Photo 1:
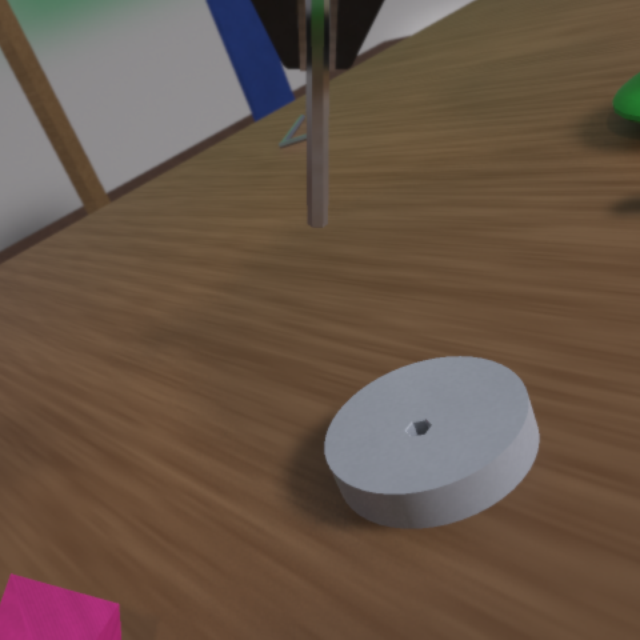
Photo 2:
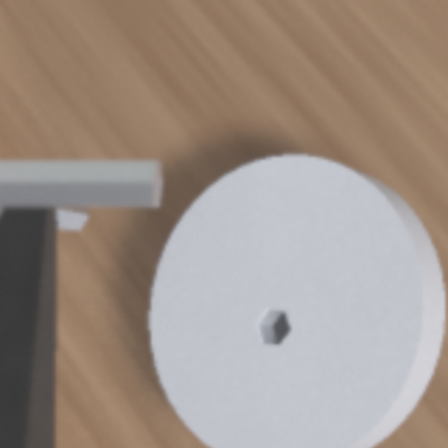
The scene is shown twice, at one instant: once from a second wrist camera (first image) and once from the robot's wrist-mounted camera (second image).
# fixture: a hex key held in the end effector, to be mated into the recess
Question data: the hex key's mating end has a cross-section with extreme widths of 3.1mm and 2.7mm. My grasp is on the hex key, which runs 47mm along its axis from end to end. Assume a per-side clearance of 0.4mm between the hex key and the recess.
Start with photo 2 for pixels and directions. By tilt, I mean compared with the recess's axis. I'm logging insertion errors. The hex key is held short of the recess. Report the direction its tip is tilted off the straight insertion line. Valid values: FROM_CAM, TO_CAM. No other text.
FROM_CAM

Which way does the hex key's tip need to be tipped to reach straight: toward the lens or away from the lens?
Toward the lens, by 20.8°.

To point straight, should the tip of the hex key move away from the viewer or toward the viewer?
toward

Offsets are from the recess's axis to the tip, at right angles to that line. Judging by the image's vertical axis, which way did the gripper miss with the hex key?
Up

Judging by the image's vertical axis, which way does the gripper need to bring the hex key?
Down

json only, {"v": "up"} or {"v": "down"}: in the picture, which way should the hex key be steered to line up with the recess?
{"v": "down"}

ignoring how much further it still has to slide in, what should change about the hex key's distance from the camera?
make it closer

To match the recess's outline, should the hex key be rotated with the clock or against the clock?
with

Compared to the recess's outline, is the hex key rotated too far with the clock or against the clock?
against

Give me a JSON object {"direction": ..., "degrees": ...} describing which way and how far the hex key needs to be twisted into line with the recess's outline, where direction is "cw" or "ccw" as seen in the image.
{"direction": "cw", "degrees": 8.5}
